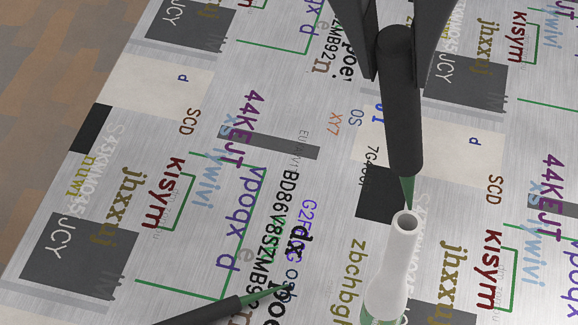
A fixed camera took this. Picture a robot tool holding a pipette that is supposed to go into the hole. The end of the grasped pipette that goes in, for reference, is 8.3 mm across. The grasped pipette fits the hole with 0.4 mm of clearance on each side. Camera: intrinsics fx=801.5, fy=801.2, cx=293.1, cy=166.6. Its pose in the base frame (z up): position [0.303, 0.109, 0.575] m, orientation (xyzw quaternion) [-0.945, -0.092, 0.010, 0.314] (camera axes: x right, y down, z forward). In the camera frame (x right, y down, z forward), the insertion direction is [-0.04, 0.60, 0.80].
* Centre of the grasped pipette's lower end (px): [409, 208]
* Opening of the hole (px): [407, 222]
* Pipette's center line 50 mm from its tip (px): [405, 152]
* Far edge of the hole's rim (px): [409, 213]
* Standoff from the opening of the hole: 2 mm
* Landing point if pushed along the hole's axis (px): [409, 211]
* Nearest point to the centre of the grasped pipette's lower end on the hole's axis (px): [408, 219]
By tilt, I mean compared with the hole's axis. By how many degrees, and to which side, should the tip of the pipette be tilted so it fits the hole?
9° to the left
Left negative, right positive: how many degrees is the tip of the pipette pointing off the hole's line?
9°
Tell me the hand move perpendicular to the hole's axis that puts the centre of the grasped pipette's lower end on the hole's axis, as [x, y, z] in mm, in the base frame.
[-0.2, -6.0, 0.0]
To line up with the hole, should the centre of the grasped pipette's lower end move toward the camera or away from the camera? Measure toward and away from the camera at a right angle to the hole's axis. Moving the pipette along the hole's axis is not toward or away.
Toward
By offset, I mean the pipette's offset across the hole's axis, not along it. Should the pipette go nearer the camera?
Yes
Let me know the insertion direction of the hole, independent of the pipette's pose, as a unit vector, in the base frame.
[0.00, 0.00, -1.00]
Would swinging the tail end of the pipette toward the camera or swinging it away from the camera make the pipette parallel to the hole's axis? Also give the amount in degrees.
Away, 10°
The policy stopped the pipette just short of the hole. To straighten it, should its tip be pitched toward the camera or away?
Its tip should be pitched toward the camera.
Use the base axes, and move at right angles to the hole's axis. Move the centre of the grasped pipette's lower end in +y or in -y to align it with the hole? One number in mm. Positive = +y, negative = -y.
-6
